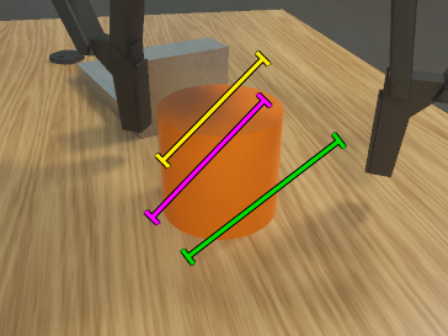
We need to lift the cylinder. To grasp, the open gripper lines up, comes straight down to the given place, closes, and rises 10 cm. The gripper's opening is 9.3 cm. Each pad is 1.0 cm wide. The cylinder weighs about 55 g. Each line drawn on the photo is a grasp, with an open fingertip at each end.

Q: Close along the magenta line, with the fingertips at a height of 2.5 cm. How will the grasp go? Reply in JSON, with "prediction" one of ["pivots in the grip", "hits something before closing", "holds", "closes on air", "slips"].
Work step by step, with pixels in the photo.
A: Open fingertips: [151, 217] and [264, 100]
Way in: clear.
The fingers overlap it by 1.5 cm from their tips.
Width at the pads: 4.3 cm
Once gripped, the pads press on it head-on.
Weight: about 55 g
Center of mass: [220, 157], 0.0 cm horizontally from the middle of where it's gripped
The pads can hold that.
Answer: {"prediction": "holds"}
